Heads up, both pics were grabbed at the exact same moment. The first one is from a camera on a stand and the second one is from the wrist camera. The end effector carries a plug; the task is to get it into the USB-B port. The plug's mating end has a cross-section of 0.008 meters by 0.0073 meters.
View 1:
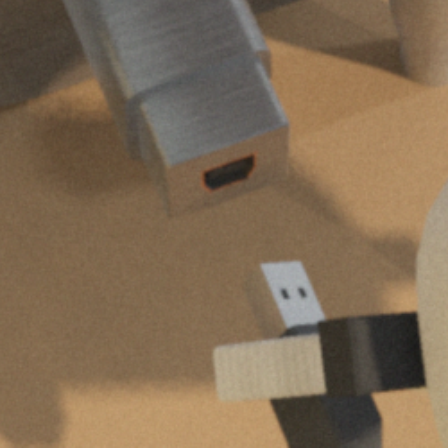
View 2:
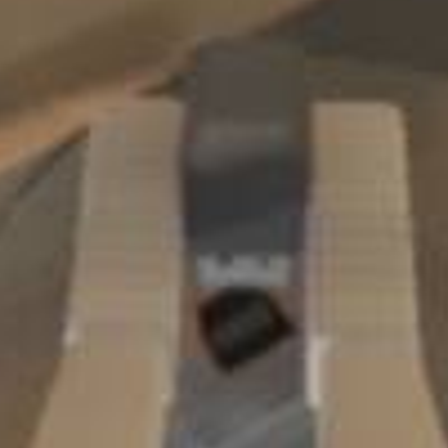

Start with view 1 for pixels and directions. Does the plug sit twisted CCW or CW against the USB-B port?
It sits twisted 33° CW.
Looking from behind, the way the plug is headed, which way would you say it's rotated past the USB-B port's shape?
Clockwise.
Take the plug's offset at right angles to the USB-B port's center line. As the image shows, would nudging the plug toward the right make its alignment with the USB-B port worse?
No
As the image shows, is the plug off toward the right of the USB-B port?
No
